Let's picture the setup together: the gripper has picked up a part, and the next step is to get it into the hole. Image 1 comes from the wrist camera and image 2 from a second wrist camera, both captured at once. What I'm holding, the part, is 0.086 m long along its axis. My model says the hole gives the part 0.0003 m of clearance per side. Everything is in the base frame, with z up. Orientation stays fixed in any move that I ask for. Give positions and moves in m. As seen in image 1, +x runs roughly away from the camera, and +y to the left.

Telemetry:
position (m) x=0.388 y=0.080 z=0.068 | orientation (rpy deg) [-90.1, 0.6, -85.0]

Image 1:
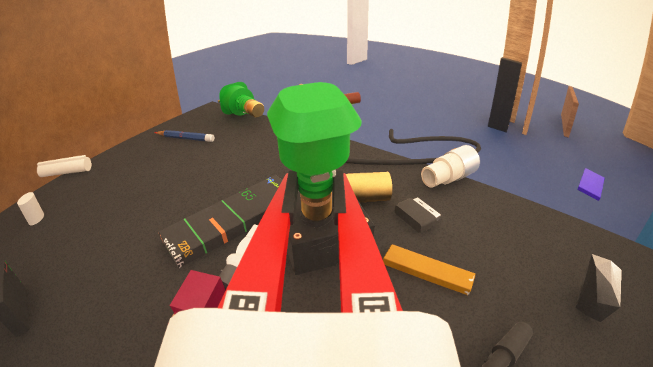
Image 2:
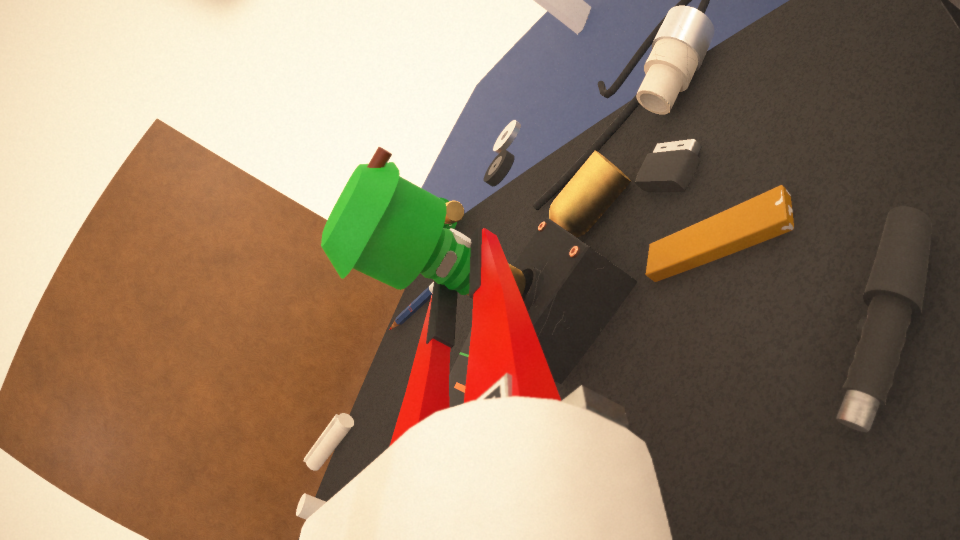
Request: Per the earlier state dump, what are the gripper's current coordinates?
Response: x=0.388 y=0.080 z=0.068

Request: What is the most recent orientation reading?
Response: [-90.1, 0.6, -85.0]

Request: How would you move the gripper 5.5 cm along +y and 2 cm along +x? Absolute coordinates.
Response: x=0.408 y=0.135 z=0.068
